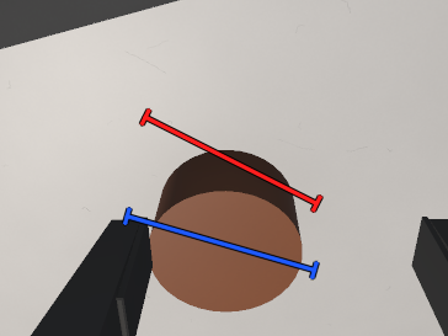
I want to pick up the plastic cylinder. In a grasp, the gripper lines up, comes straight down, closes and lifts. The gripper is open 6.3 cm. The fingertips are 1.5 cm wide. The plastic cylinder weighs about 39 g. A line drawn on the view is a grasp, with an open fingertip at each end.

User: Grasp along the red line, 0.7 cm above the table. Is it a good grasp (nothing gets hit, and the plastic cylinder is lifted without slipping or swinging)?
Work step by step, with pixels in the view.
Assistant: Open fingertips: (145, 117) and (316, 203)
Way in: clear.
The fingers overlap it by 1.7 cm from their tips.
They meet a corner or a slope.
That's too steep for friction to hold.
Answer: No
